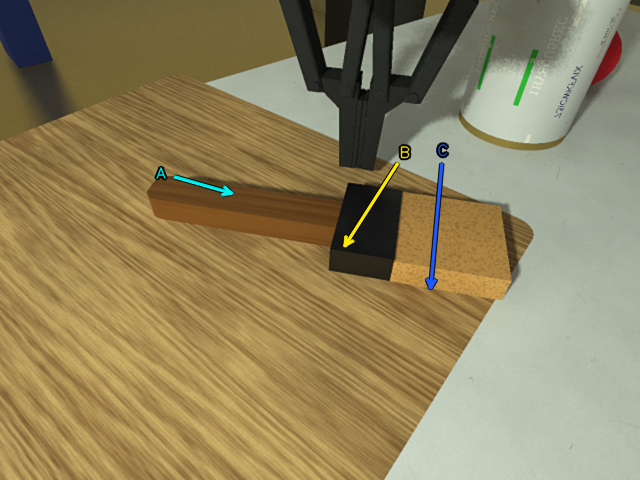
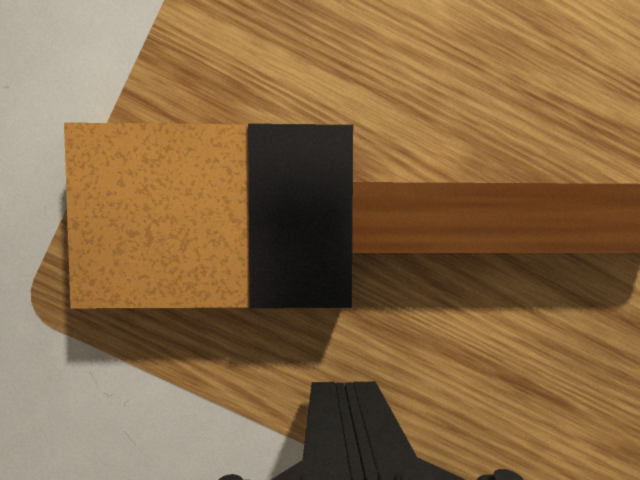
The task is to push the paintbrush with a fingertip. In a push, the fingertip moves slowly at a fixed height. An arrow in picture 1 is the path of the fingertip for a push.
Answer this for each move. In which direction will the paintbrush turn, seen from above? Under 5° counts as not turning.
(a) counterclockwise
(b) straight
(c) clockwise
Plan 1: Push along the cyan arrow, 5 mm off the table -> b
